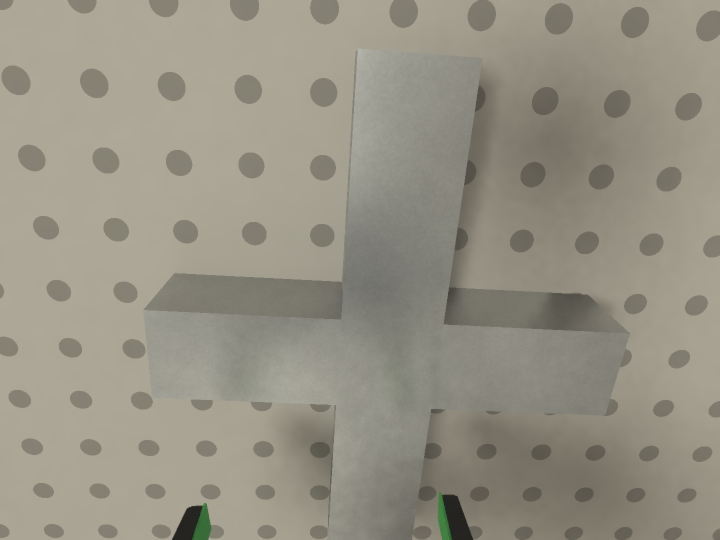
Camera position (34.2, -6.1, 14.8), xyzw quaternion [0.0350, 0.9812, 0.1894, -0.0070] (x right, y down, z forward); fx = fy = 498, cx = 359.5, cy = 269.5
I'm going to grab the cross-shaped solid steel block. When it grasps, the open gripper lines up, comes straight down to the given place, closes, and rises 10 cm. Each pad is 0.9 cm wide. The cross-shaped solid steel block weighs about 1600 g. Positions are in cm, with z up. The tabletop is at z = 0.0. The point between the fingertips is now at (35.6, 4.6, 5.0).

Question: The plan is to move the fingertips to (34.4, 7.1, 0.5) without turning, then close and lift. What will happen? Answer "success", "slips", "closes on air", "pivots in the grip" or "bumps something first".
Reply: pivots in the grip
